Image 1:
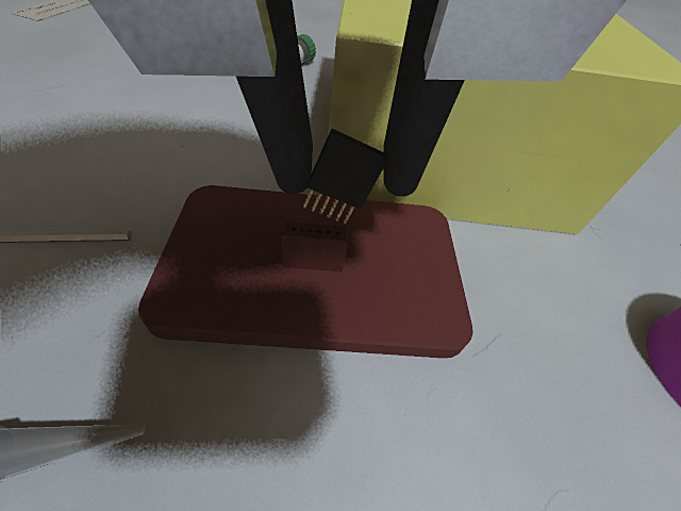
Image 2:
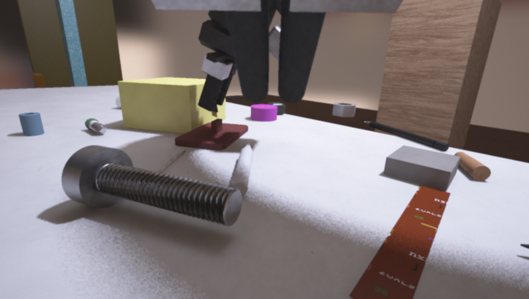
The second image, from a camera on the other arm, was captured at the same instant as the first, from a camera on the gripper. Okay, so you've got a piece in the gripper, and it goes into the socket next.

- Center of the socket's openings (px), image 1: [315, 230]

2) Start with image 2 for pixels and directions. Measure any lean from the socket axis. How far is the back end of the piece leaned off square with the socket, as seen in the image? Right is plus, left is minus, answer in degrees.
-7°

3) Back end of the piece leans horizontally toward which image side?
Left
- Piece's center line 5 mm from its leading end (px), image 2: [214, 112]
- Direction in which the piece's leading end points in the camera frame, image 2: [0.17, 0.98, -0.08]
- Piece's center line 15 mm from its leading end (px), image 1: [347, 169]
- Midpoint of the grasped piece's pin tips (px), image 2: [214, 116]

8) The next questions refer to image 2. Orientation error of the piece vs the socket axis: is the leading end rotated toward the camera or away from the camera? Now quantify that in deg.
25° toward

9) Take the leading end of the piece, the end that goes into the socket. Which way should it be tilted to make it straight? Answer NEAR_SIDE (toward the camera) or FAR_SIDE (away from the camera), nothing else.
FAR_SIDE

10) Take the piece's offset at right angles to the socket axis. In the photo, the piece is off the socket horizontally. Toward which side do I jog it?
The right side
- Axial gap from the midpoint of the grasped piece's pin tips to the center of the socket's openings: 3.4 mm
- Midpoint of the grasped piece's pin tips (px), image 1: [324, 215]
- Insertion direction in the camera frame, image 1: [-0.10, 0.63, 0.77]

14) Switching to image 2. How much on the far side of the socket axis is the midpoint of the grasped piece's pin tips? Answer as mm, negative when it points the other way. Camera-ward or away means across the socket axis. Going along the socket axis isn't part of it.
+3.4

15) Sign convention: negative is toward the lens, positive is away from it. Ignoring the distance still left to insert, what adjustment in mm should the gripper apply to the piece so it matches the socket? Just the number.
-3.4
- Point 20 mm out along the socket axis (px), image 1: [319, 175]
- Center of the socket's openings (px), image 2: [216, 120]
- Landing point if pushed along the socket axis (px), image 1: [324, 223]
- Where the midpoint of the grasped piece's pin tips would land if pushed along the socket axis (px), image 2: [214, 119]

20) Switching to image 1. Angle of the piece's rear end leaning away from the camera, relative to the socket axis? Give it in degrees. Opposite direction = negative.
+17

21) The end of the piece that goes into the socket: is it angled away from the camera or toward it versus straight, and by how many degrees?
Toward the camera, 17°

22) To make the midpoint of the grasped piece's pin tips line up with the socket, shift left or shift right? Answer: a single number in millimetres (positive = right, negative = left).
-2.3

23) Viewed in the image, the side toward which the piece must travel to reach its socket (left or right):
Left

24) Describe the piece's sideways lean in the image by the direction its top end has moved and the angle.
Right, 19°
